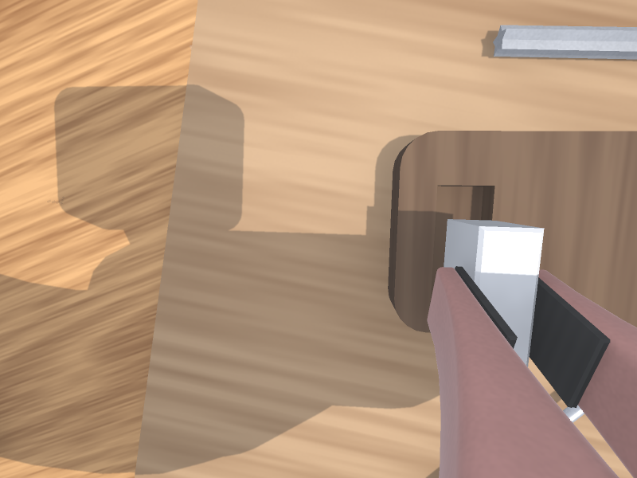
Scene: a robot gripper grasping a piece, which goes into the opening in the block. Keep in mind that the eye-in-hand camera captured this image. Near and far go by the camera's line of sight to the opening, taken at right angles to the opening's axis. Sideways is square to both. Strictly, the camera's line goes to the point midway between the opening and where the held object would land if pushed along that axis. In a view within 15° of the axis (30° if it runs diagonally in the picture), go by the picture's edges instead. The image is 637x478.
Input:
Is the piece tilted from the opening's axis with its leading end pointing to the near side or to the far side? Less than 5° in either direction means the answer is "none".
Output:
none

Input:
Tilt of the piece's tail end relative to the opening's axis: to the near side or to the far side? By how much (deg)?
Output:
Near side, 3°

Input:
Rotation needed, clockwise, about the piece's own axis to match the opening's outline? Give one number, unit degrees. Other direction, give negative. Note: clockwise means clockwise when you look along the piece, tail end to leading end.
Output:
-1

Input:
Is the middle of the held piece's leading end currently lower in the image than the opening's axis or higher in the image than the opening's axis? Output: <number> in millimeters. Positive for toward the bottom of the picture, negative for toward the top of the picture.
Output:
6.6

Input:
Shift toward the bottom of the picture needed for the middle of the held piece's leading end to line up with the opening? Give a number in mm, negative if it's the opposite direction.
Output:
-6.6
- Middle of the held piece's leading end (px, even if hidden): [465, 279]
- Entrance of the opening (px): [461, 249]
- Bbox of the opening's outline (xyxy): [430, 185, 494, 310]
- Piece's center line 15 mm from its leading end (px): [488, 296]
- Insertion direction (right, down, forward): [0.05, -0.13, 0.99]
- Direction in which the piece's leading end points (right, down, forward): [0.11, -0.13, 0.99]
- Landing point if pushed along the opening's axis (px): [457, 274]
